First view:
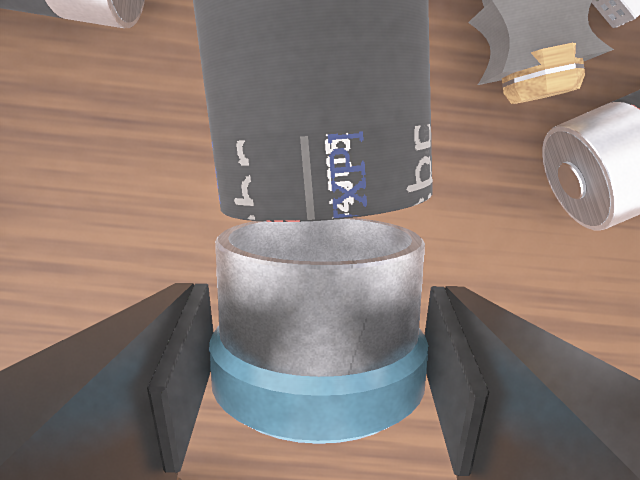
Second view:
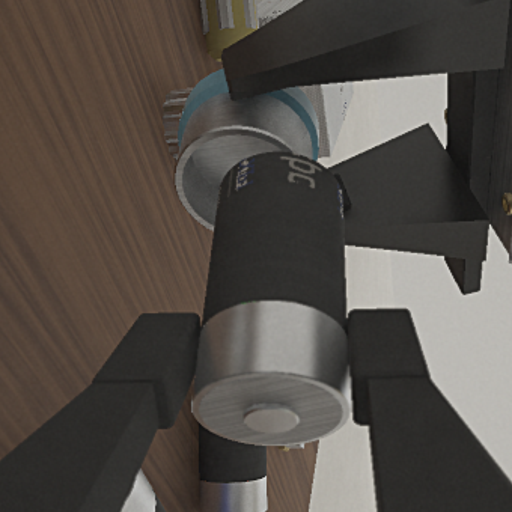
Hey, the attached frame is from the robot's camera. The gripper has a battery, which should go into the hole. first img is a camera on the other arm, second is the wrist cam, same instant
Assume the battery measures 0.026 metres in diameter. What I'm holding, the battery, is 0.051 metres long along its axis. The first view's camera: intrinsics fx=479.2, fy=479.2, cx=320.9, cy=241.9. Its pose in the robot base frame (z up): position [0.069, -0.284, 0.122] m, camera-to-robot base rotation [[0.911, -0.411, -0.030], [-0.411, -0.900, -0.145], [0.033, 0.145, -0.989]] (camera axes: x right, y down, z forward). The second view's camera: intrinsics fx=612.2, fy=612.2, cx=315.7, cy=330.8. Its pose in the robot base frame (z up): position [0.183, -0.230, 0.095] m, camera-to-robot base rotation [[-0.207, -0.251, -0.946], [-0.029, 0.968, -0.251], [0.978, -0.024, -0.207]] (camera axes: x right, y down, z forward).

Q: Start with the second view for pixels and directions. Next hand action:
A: Swing the battery's rear end 5 deg nearer to the camera, pivoting on its leading end. Move the battery 0.83 cm to the left and 0.33 cm further from the camera. Then push it straight in.
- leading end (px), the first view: (326, 201)
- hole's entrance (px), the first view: (320, 235)
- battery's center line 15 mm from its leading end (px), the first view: (316, 75)
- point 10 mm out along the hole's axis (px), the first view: (321, 166)
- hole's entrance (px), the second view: (243, 188)
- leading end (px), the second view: (281, 200)
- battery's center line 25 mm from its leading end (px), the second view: (276, 294)
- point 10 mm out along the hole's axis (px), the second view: (238, 218)
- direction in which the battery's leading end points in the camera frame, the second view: [0.00, -0.82, 0.57]
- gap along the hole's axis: 0.66 cm
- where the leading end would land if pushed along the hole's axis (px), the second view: (282, 181)
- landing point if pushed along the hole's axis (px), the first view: (325, 251)
